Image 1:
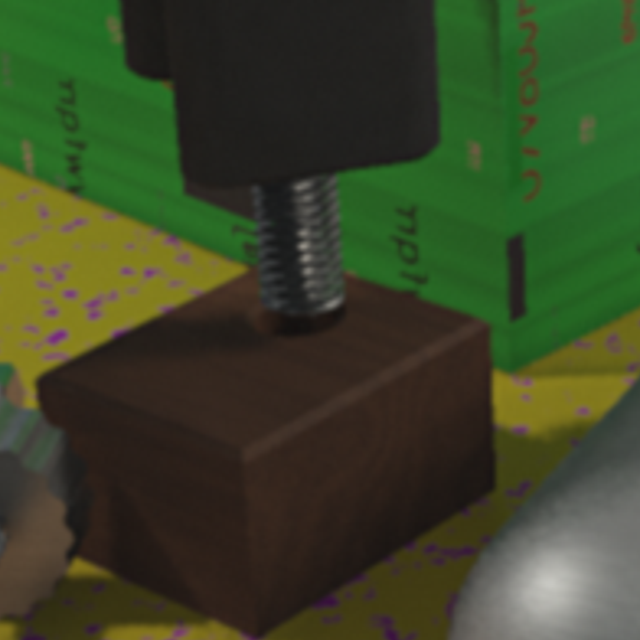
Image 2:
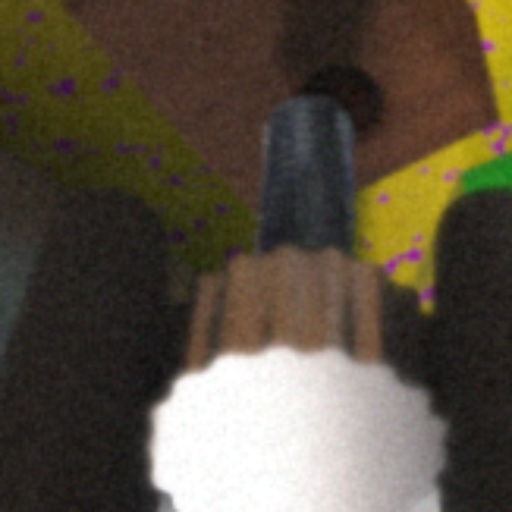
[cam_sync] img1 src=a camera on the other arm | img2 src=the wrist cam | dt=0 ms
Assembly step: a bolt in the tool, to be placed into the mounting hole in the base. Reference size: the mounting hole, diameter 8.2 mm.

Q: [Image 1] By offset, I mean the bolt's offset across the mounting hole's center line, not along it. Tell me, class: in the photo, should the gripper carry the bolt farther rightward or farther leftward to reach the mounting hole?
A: It should carry it farther leftward.

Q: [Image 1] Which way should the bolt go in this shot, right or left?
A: It should go left.

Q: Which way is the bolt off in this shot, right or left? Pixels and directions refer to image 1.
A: It's off to the right.

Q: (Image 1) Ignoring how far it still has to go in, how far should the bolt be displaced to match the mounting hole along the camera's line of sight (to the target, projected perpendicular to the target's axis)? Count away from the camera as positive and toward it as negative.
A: +2.9 mm
